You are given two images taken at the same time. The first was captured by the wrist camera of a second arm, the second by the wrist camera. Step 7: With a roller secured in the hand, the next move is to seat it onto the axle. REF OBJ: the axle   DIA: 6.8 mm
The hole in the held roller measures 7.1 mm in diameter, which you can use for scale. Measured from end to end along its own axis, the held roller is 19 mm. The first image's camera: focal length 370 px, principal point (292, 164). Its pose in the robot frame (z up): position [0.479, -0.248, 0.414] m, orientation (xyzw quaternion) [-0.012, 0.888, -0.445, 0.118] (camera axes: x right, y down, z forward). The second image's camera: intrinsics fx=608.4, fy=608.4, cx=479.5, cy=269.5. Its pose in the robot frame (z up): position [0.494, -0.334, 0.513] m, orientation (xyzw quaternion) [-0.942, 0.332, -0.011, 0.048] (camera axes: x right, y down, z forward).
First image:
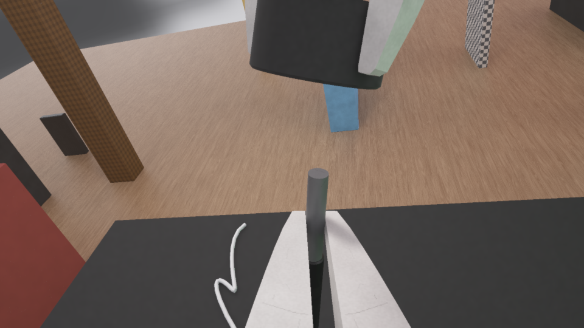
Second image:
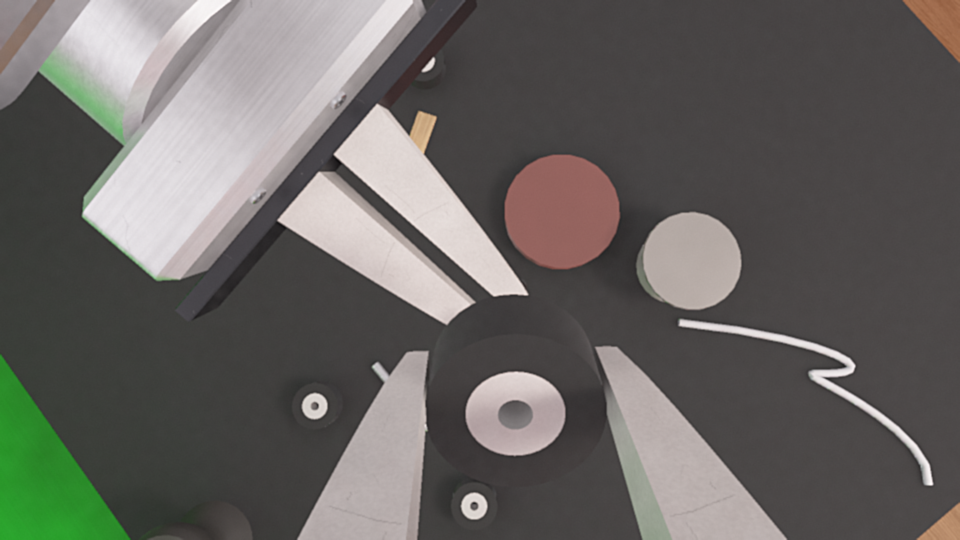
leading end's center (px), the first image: (314, 77)
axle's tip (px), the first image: (318, 173)
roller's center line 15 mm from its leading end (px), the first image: (324, 20)
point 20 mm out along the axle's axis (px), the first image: (322, 115)
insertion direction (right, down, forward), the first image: [-0.02, 0.87, 0.49]
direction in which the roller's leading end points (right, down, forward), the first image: [-0.16, 0.94, 0.29]
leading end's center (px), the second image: (512, 365)
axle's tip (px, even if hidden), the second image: (511, 342)
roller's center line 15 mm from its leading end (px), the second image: (514, 403)
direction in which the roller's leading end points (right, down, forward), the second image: [0.02, -0.38, 0.93]
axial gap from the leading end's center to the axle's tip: 31.8 mm
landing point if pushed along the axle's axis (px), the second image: (515, 331)
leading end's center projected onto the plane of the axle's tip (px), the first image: (309, 175)

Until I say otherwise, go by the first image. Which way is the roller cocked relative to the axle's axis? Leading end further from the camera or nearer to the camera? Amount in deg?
nearer, 12.5 degrees

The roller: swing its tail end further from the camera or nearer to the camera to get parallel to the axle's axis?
nearer

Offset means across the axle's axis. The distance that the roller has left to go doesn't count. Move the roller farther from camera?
Yes

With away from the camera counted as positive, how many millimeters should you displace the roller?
1.8 mm
